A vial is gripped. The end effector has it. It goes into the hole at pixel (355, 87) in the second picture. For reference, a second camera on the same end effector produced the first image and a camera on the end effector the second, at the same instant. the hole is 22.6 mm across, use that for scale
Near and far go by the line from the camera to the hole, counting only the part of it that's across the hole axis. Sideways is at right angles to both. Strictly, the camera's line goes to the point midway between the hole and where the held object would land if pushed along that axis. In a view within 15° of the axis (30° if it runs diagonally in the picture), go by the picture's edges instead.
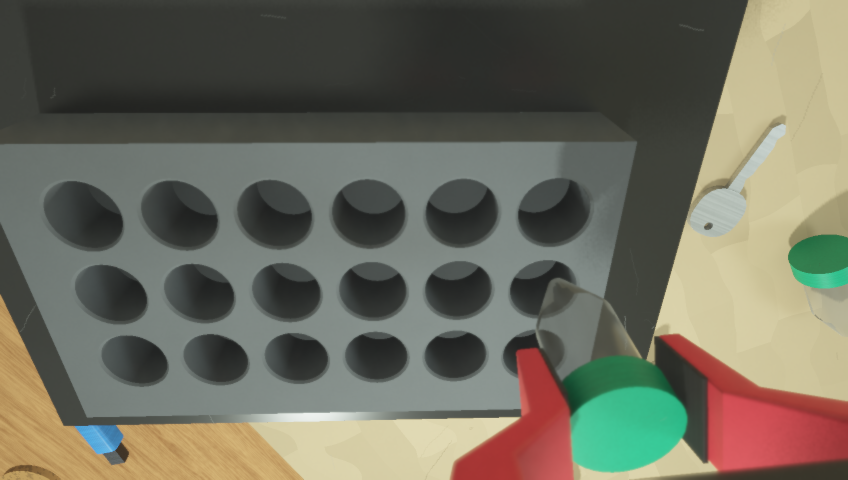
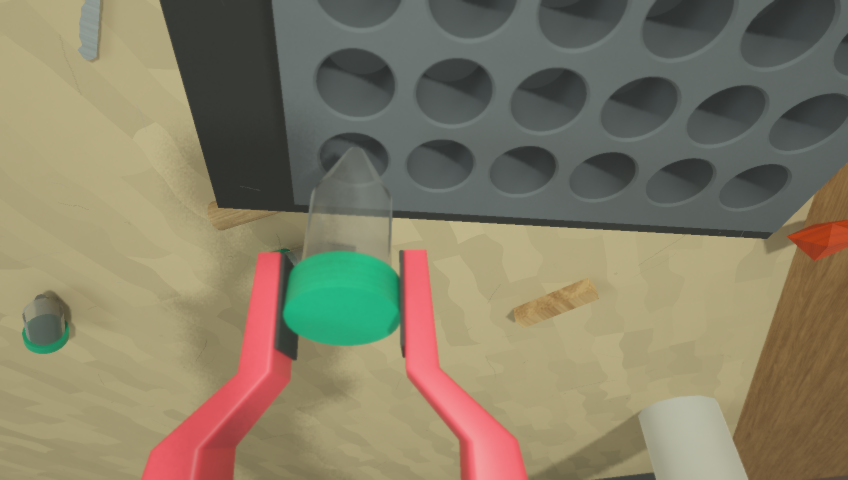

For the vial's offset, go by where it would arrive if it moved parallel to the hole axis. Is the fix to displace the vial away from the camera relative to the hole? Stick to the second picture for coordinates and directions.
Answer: No

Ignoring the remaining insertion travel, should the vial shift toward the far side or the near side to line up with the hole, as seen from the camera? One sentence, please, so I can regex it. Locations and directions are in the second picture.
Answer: It should shift toward the near side.

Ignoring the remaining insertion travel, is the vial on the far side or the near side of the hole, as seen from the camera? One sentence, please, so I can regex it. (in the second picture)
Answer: It is on the far side.

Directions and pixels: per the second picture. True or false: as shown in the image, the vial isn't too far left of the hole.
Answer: True

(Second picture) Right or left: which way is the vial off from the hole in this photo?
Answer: It's off to the right.

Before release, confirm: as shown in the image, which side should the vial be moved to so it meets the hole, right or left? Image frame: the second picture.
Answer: Left
